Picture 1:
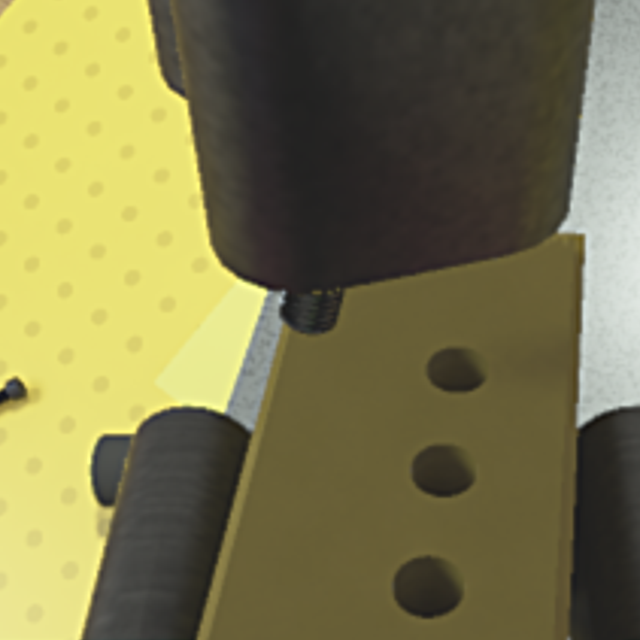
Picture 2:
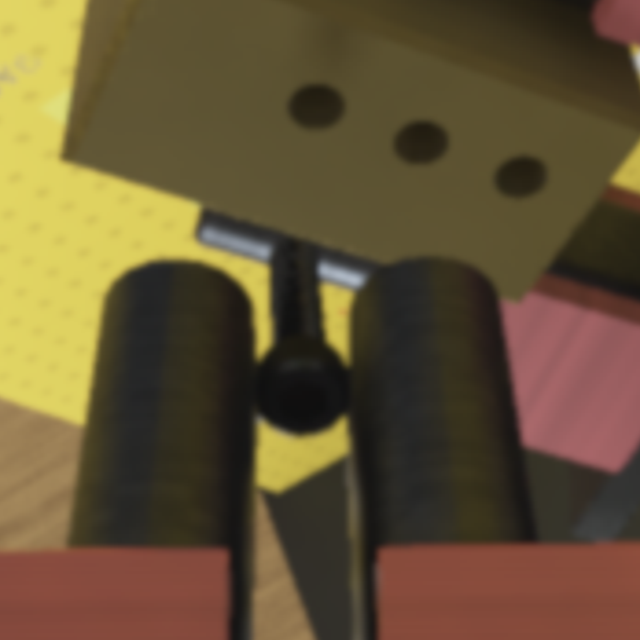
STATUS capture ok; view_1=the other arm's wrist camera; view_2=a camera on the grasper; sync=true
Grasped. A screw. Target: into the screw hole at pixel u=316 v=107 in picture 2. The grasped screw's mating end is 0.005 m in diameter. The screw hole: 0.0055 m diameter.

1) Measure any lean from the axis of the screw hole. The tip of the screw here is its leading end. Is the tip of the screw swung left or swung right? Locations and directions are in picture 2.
It's swung left.
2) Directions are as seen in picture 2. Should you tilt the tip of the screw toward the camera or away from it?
toward
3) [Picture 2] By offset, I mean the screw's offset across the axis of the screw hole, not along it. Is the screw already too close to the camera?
No
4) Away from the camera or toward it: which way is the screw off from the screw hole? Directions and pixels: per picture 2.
away
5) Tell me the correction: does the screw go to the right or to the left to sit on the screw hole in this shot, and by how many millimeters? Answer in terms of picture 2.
To the right, 2.7 millimeters
